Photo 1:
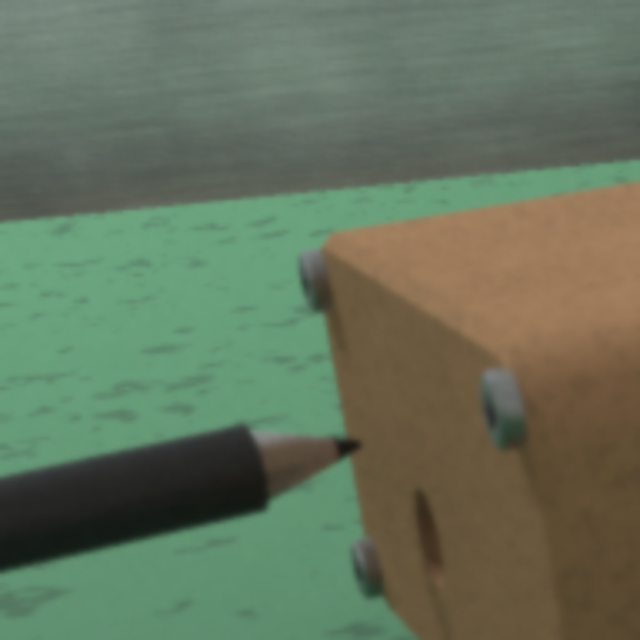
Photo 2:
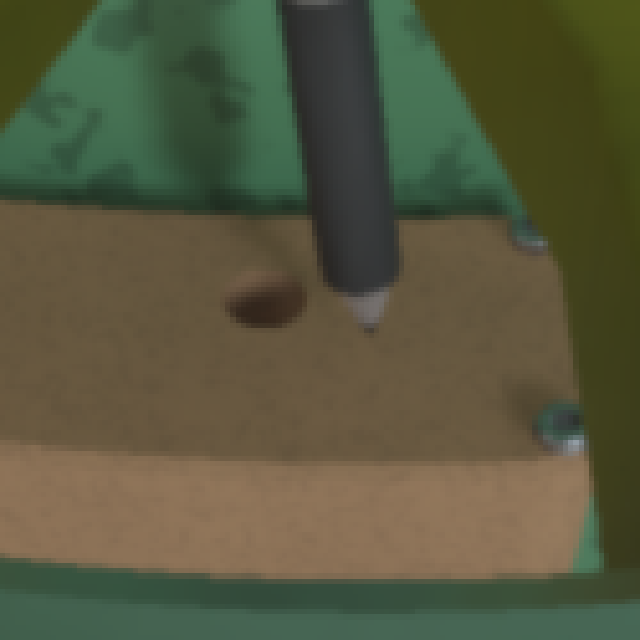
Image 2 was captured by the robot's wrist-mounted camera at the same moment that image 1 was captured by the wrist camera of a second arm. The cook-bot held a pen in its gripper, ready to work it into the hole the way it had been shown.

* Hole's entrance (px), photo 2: (264, 299)
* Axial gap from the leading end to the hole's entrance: 3.1 mm
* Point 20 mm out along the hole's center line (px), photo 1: (232, 578)
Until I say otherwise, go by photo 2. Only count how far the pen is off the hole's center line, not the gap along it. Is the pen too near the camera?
Yes
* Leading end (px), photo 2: (370, 331)
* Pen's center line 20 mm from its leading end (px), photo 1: (171, 486)
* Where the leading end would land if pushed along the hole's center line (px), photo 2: (369, 347)
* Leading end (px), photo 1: (359, 444)
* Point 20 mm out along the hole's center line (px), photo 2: (263, 184)
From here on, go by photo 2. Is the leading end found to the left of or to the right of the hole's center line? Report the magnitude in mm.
12.6 mm right
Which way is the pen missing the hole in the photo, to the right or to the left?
It's missing it to the right.
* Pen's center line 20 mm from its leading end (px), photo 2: (353, 215)
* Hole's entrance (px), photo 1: (429, 537)
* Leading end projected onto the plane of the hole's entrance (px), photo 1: (388, 438)
